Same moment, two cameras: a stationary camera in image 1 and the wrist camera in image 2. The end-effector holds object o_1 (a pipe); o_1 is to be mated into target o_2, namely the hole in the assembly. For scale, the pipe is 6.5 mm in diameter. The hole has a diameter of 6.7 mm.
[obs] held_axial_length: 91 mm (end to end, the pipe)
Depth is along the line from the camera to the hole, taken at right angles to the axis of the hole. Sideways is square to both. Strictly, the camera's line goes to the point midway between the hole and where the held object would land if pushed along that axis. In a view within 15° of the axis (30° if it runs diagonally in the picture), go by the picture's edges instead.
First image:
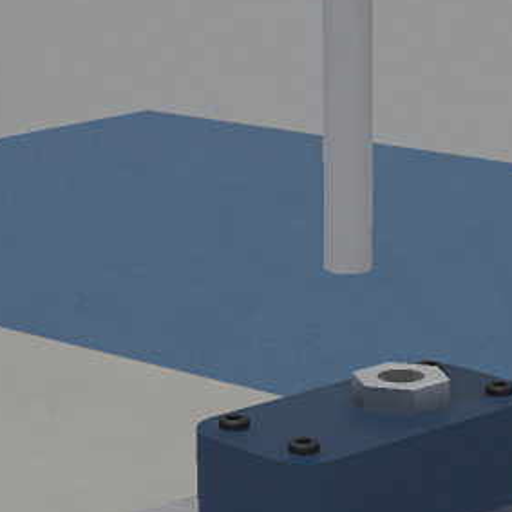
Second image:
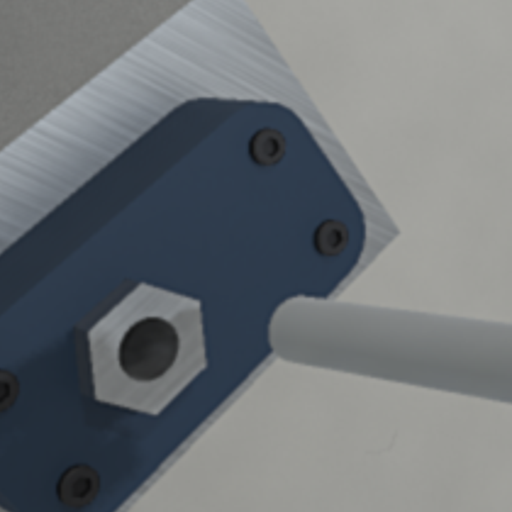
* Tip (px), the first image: (348, 267)
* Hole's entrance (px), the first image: (400, 375)
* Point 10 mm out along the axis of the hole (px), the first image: (401, 306)
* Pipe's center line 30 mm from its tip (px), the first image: (347, 47)
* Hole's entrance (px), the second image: (149, 349)
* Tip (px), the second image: (297, 329)
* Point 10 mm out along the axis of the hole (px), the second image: (194, 364)
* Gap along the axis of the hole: 16.7 mm
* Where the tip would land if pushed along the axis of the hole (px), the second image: (217, 307)
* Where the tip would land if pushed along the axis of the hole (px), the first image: (348, 384)

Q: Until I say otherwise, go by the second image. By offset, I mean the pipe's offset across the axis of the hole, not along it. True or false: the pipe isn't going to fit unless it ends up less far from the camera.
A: True

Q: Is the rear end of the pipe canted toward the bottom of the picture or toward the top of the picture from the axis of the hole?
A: Up

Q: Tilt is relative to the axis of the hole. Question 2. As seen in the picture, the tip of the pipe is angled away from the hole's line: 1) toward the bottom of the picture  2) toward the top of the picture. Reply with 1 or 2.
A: 1

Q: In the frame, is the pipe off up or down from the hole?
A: up

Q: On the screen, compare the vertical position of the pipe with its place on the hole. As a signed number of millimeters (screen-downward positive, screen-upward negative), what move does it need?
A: +6.1 mm
